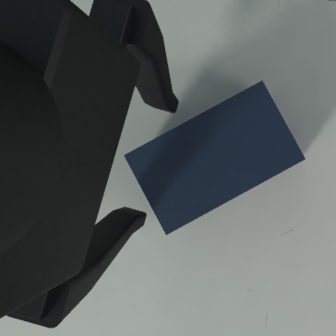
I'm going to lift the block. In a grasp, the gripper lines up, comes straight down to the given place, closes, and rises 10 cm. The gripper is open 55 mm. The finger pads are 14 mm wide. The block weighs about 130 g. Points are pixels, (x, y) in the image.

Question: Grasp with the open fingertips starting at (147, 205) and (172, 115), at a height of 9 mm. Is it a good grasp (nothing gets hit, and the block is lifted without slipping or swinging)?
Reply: No
